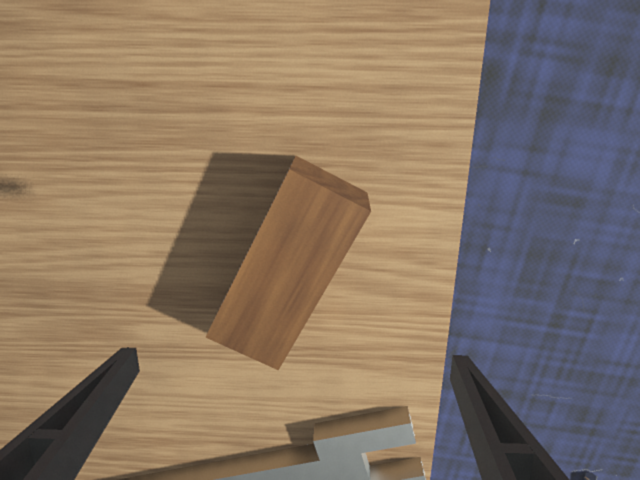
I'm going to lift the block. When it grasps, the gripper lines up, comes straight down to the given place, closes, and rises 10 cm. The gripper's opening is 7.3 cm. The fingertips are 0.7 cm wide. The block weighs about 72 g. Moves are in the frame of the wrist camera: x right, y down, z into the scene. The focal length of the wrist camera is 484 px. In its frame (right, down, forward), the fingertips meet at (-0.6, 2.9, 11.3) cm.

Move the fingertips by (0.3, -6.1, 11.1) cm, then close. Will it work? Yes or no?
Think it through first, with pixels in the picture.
Open fingertips: (234, 168) and (392, 169)
Their height above the table: 1.5 cm
Way in: clear.
The fingers overlap it by 1.7 cm from their tips.
They meet a corner or a slope.
That's too steep for friction to hold.
Answer: No
